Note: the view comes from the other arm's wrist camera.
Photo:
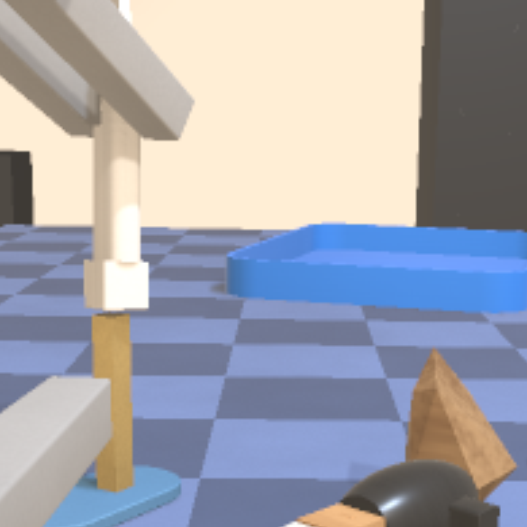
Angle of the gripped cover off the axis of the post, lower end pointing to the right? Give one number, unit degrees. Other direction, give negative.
-1

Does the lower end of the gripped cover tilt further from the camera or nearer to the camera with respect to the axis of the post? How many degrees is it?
7° nearer

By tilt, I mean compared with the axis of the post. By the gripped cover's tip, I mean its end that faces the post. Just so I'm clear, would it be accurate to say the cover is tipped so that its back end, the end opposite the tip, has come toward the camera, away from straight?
No

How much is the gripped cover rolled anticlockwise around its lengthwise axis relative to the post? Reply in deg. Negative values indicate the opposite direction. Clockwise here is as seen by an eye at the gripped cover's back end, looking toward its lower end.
-22

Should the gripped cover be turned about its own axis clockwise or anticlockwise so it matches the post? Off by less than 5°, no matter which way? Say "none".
anticlockwise

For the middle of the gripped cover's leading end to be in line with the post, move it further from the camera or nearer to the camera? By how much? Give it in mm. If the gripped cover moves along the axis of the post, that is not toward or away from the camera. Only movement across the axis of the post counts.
Hard to tell from this view: probably between 6.0 mm nearer and 8.0 mm further. A closer look or another angle would help.

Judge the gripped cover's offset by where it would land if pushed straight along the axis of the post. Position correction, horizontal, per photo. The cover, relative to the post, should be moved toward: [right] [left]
Left

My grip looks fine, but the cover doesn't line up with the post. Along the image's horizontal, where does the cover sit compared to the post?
To the right of it.

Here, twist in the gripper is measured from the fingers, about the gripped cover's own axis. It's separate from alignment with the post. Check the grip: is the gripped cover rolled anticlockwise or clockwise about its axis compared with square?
clockwise

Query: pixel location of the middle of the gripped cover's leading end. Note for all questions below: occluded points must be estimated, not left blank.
(116, 308)

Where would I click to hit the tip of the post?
(110, 314)

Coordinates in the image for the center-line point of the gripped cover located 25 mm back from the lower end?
(116, 187)

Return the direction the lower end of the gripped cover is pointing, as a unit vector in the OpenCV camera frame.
[-0.02, 0.99, 0.12]

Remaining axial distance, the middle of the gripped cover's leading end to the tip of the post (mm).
1.3 mm

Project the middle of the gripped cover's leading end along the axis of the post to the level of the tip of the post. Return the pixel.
(116, 314)
